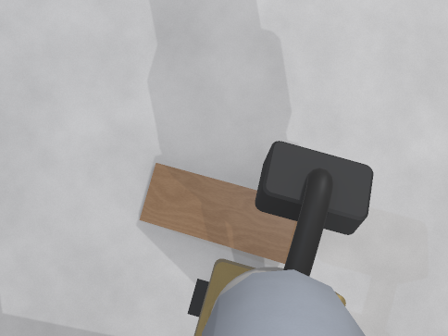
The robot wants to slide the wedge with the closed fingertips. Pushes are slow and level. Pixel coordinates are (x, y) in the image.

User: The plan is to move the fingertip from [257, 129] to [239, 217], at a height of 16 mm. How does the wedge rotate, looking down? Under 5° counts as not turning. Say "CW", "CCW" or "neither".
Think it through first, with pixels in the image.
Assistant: In the image, it goes mostly down.
The center of mass is at [239, 217].
The push's line passes through the center of mass.
Pushing down, through the center of mass, slides it with almost no turn.
Answer: neither
